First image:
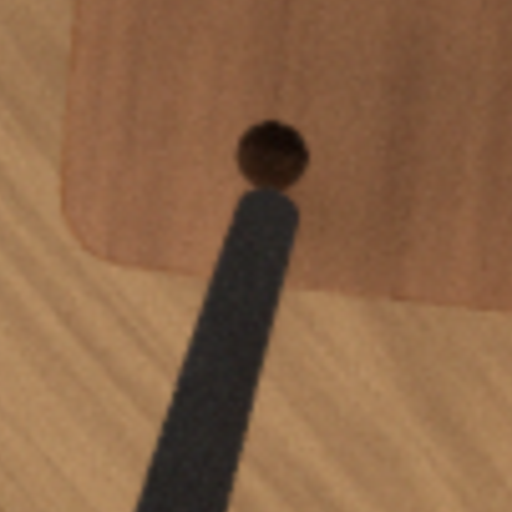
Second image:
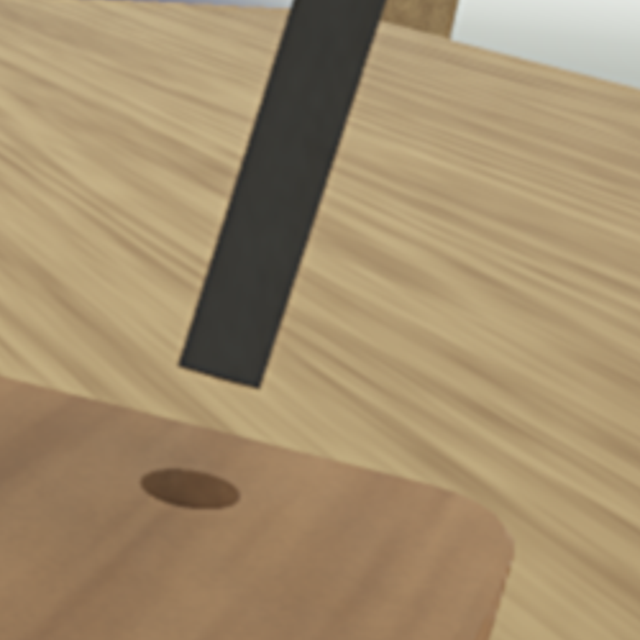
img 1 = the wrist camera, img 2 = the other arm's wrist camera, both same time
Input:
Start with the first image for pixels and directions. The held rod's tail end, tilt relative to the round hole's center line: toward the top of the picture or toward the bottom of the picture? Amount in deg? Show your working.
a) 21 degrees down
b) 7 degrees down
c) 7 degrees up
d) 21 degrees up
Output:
Tip at (267, 215)
30 mm back along its center line: (220, 373)
If it were straight, that would be at (237, 278)
The difference has a component of 100.5 px toward the bottom of the picture
At about 9.45 px/mm, that's 100.5 / 9.45 = 10.6 mm
Its tail end leans asin(10.6 / 30) = 21° that way, so its tip points toward the top of the picture
=> a

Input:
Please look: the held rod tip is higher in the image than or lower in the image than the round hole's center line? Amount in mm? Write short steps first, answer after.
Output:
Tip at (267, 215), round hole at (272, 156)
Gap along the axis ≈ 9.1 mm
Pushed straight in, it lands at (274, 200)
Its miss has a component of 44.3 px toward the bottom of the picture
Scale that way ≈ 7.54 px/mm
Offset = 44.3 / 7.54 = 5.9 mm
=> Lower, 5.9 mm

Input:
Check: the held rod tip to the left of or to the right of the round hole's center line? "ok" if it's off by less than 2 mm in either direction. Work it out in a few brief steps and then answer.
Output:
Tip at (267, 215), round hole at (272, 156)
Gap along the axis ≈ 9.1 mm
Pushed straight in, it lands at (274, 200)
Its miss has a component of 1.2 px to the right
Scale that way ≈ 7.7 px/mm
Offset = 1.2 / 7.7 = 0.2 mm
=> ok

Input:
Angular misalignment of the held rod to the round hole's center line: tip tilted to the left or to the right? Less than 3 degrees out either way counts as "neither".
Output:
Right

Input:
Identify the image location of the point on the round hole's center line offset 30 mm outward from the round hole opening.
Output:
(245, 202)

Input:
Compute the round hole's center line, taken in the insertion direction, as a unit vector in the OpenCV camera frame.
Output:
[0.00, -0.19, 0.98]

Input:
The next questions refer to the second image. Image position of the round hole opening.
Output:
(190, 488)

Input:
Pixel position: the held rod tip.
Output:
(218, 378)

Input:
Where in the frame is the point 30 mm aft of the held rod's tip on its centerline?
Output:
(320, 58)

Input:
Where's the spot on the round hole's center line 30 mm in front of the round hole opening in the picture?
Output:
(248, 163)

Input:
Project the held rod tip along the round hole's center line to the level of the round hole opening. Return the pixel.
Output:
(202, 467)

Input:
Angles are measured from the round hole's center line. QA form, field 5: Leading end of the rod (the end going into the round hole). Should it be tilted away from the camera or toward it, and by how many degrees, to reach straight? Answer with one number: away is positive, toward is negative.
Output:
20°

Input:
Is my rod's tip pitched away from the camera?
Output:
No.
